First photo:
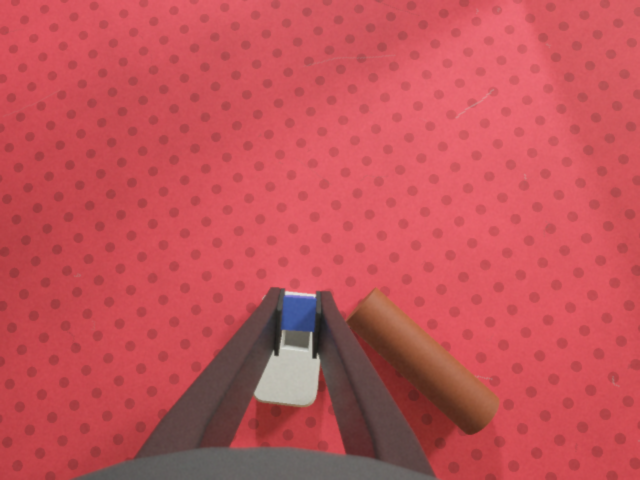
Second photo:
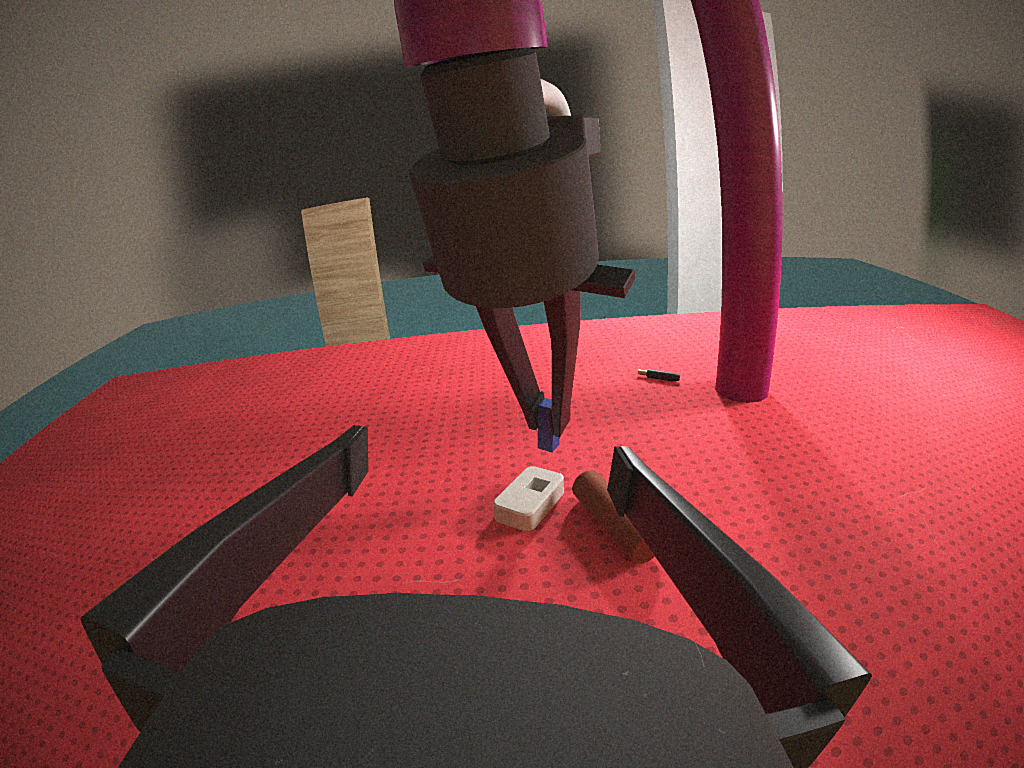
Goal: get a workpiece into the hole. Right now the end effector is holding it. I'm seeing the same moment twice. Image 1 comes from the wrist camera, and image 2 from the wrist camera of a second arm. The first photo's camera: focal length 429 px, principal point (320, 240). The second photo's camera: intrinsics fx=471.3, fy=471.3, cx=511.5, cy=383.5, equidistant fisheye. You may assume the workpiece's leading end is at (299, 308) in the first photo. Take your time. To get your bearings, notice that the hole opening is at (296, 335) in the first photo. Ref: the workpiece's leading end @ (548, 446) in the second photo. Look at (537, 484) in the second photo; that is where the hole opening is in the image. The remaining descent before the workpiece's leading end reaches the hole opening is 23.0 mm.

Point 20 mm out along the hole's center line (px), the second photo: (536, 459)
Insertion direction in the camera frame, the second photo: [0.08, 0.91, 0.40]
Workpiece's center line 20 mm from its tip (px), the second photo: (549, 420)
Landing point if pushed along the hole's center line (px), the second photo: (549, 474)
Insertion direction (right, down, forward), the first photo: [0.04, 0.11, 0.99]
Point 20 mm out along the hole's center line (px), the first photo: (291, 341)
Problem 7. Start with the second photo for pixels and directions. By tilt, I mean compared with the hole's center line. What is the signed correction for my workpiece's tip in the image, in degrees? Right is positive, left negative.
4.2°
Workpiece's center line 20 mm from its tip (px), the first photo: (299, 311)
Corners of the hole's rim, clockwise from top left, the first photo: (284, 320), (311, 323), (308, 351), (281, 347)
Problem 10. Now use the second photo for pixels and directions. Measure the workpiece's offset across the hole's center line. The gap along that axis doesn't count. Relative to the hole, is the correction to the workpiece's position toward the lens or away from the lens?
Toward the lens
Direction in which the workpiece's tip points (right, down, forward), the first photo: [-0.04, 0.10, 0.99]
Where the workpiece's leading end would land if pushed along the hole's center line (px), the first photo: (303, 306)
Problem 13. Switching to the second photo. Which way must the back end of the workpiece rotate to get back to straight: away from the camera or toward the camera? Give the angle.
Away from the camera, 2.4°
